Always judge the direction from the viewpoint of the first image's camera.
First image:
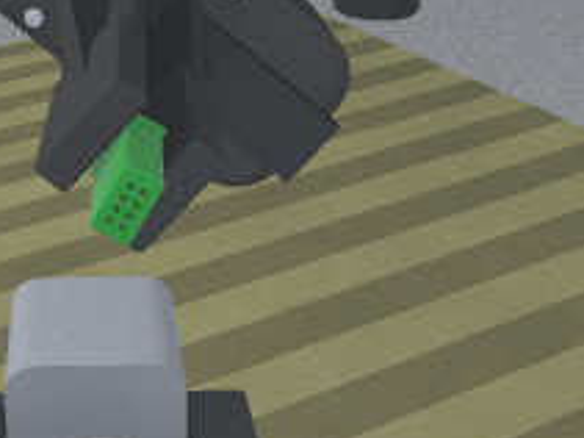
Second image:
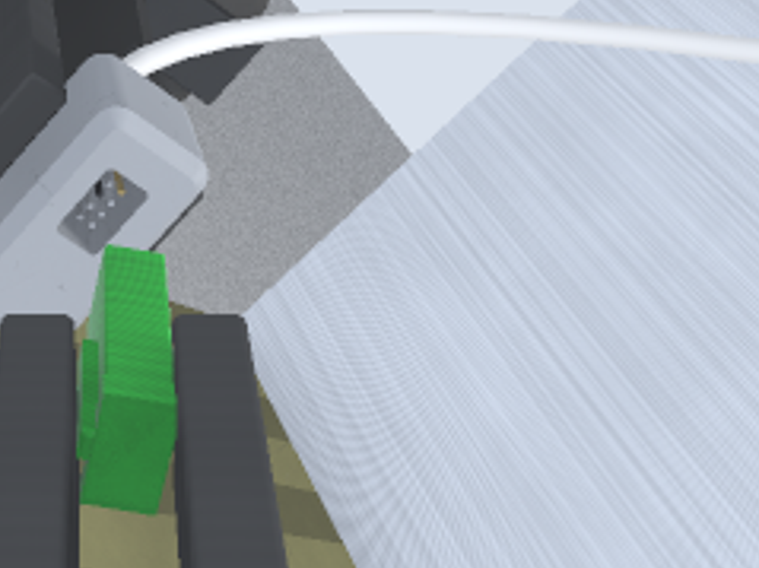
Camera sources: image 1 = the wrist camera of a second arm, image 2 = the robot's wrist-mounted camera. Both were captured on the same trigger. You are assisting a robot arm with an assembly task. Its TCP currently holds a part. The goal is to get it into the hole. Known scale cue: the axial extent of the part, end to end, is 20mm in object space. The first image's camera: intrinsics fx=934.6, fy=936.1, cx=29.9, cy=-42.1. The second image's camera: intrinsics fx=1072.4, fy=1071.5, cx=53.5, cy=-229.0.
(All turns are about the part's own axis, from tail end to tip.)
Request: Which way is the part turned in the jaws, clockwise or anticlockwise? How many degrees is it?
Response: 12° anticlockwise
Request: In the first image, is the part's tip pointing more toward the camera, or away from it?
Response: toward
